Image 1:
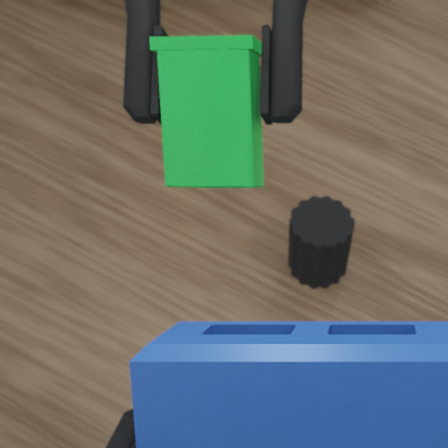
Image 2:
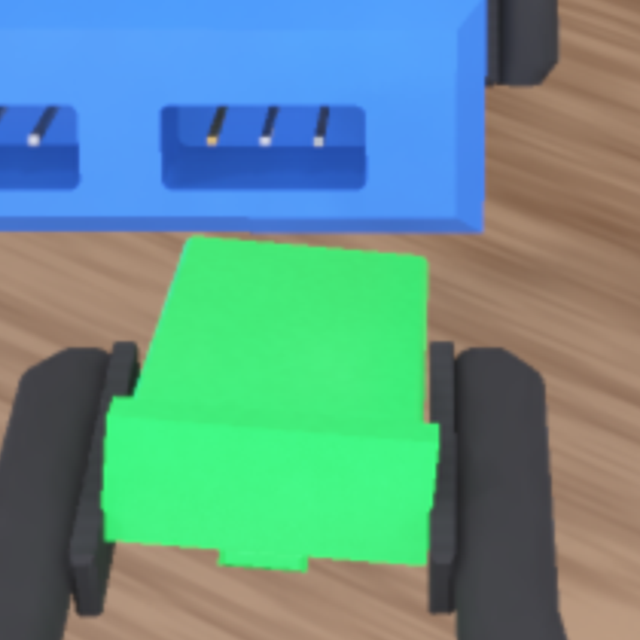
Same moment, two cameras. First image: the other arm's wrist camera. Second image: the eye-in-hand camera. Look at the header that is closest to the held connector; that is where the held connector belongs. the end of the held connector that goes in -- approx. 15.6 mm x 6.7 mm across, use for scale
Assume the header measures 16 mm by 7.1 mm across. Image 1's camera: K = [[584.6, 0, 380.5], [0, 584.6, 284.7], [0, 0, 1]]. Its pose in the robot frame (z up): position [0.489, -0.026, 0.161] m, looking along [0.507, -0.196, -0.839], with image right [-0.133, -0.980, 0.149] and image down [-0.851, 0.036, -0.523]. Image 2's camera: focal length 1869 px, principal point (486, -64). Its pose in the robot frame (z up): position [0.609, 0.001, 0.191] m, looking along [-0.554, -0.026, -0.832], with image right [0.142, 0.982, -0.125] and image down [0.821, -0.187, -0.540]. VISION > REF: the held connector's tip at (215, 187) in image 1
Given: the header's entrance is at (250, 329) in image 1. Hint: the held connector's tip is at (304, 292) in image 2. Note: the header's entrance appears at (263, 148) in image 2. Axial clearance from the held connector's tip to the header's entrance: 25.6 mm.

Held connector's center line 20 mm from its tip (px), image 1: (210, 66)
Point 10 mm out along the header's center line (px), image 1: (247, 275)
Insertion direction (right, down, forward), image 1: [0.00, 0.98, 0.18]
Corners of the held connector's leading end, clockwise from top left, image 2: (186, 233), (429, 254), (419, 349), (179, 329)
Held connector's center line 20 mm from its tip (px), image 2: (275, 451)
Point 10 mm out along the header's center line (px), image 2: (250, 198)
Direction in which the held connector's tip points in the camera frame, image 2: [-0.02, -0.25, 0.97]
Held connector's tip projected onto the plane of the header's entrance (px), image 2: (327, 148)
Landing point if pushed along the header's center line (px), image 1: (222, 329)
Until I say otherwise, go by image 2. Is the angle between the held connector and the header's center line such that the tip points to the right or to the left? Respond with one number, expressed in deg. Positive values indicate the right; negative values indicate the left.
0
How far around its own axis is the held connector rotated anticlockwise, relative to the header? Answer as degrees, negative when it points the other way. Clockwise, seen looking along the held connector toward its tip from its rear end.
-5
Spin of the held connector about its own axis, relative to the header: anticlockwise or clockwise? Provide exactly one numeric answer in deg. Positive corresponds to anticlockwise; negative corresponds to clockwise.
-5
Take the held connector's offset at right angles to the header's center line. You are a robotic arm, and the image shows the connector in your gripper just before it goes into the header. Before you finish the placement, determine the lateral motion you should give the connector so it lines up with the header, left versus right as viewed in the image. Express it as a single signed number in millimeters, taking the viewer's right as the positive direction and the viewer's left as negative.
-5 mm
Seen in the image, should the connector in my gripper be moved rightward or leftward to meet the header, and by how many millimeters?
Leftward, 5 mm
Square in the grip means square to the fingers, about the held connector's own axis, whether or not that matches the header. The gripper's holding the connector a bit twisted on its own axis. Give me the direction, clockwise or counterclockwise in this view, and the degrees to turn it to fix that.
Counterclockwise, 5°
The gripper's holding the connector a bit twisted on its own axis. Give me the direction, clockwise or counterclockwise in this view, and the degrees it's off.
Clockwise, 5°
